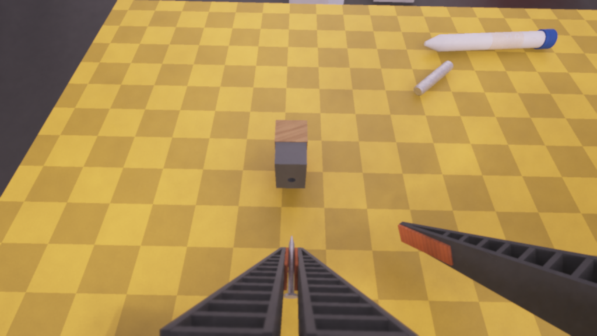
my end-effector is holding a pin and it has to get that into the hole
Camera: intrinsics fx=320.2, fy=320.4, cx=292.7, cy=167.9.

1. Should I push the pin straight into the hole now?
Yes. It's lined up and straight, so slide it straight in.
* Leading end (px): (291, 235)
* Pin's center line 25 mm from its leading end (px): (291, 286)
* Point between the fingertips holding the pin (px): (291, 257)
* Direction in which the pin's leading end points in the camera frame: [0.01, -0.83, 0.55]
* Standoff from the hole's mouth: 33.4 mm
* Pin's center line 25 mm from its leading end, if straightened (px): (291, 286)
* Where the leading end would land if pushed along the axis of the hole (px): (292, 180)
